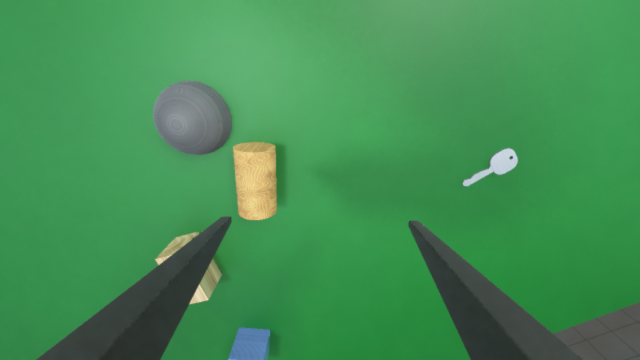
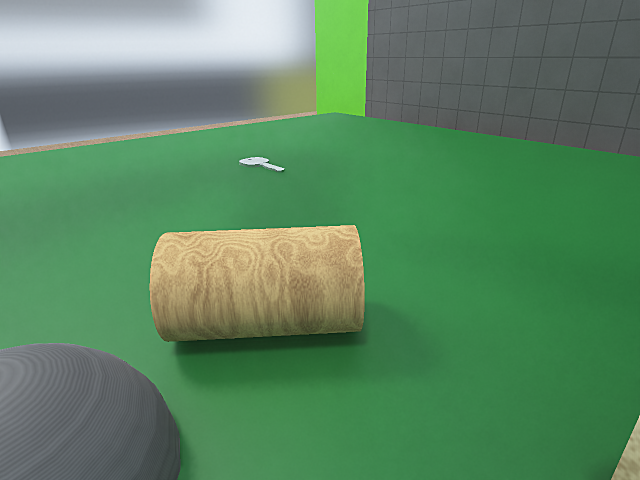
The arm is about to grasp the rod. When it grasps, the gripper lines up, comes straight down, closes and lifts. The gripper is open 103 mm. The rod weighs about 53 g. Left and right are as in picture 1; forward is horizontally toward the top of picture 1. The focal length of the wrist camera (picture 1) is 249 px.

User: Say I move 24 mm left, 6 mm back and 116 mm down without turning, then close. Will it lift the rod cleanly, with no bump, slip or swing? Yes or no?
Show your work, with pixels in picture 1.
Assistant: Open fingertips: (247, 166) and (347, 168)
Their height above the table: 15 mm
Way in: a finger hits the rod at (240, 175).
Answer: No

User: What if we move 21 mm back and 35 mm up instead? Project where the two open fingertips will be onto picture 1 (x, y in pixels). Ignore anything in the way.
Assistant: (212, 294) and (426, 299)

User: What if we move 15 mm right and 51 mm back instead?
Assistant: (263, 287) and (420, 290)
